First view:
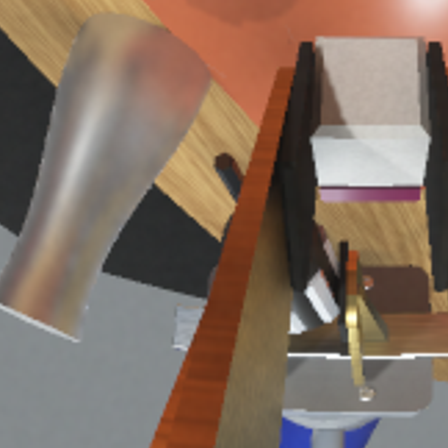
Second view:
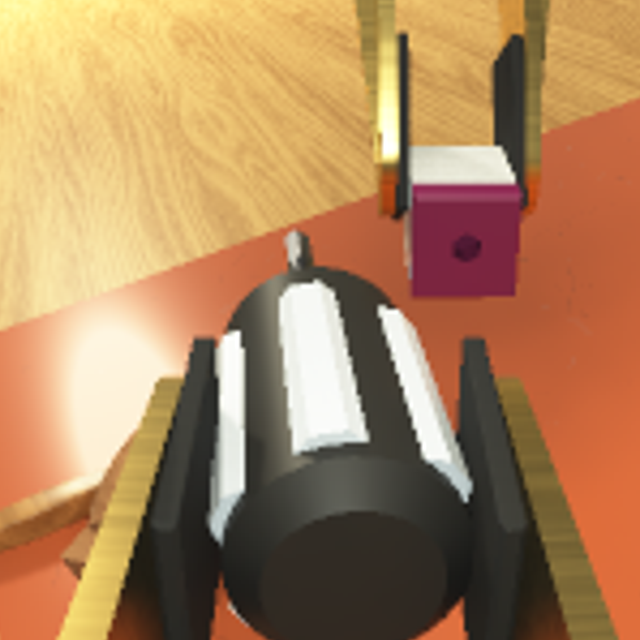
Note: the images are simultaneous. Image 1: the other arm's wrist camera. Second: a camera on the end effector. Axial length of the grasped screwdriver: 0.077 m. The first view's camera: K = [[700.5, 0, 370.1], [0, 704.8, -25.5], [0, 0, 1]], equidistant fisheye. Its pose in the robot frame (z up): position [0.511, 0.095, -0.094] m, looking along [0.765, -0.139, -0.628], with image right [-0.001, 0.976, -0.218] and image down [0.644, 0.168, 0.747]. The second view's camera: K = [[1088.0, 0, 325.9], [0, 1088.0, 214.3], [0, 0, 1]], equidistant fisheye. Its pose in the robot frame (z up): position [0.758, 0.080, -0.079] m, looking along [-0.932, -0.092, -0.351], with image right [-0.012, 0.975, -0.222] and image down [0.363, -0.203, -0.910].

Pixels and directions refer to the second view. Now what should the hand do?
Swing the grasped screwdriver's tail end 6 degrees left, pivoting on its tip. Move the grasped screwdriver 24.0 mm right and 3.6 mm farther from the camera. Then slide it straight in.
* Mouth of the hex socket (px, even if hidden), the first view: (370, 156)
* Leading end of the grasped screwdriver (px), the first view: (223, 161)
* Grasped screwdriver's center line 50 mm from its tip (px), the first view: (283, 261)
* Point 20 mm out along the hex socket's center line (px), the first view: (370, 201)
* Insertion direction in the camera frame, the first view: [0.00, -0.64, -0.77]
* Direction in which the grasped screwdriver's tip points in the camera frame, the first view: [-0.09, -0.67, -0.74]
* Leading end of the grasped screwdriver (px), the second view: (296, 241)
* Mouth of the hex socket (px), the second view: (466, 248)
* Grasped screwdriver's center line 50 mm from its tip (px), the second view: (325, 416)
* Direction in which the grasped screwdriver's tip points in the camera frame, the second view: [-0.08, -0.33, 0.94]
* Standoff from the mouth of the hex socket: 0.3 mm
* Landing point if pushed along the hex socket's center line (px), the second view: (297, 240)
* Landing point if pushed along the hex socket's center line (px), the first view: (222, 160)
